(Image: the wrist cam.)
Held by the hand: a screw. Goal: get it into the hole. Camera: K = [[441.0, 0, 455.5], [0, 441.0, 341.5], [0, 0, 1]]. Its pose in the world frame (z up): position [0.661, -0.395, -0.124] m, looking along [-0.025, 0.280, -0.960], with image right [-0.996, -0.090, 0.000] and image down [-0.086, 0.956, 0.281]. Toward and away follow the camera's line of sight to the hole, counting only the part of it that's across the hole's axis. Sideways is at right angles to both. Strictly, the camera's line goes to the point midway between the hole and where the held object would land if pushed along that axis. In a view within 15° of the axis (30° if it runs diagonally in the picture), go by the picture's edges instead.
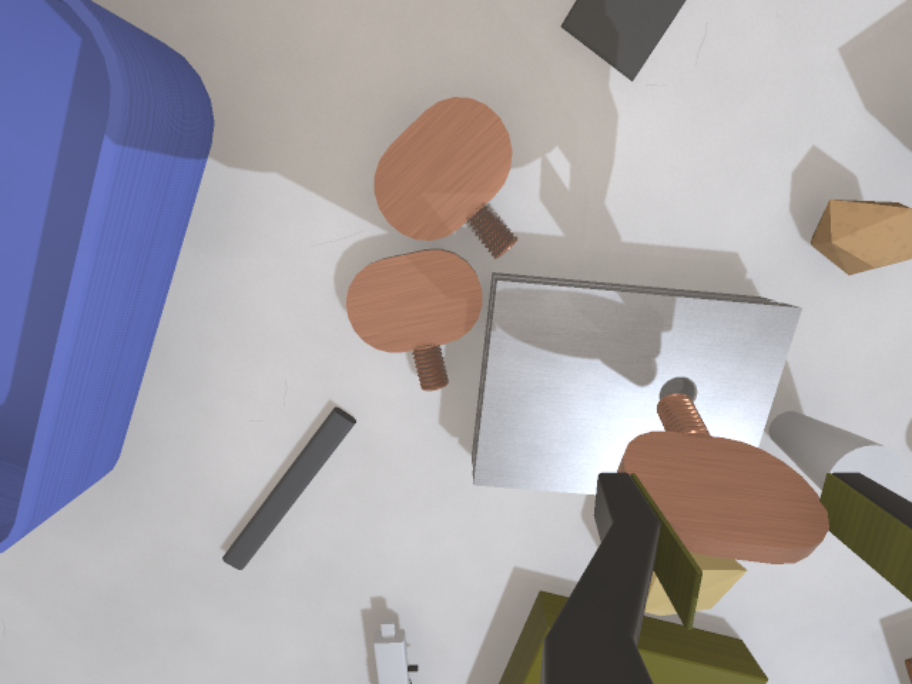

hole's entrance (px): (678, 394)
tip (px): (673, 405)
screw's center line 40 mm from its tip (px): (735, 531)
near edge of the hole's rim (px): (666, 384)
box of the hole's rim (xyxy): [660, 378, 695, 410]
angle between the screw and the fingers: 18°
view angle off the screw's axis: 45°
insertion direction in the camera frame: [0.00, -0.28, 0.96]
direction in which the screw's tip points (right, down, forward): [0.09, -0.55, 0.83]
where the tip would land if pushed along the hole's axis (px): (658, 392)

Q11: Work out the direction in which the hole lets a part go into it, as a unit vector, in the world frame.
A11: [0.00, 0.00, -1.00]

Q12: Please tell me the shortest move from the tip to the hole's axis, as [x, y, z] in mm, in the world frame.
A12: [-6.1, 0.1, 0.0]

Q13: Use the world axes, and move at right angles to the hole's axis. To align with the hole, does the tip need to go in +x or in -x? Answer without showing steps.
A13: -x

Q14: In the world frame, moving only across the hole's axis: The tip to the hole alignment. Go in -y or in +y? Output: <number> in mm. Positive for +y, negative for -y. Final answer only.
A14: 0

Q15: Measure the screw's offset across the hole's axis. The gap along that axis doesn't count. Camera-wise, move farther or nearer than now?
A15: Farther

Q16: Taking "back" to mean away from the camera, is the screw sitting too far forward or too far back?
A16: too far forward

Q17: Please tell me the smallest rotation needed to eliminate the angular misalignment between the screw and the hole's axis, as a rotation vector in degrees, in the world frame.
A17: [17, -4, 0]

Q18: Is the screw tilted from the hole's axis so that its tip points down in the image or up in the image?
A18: up
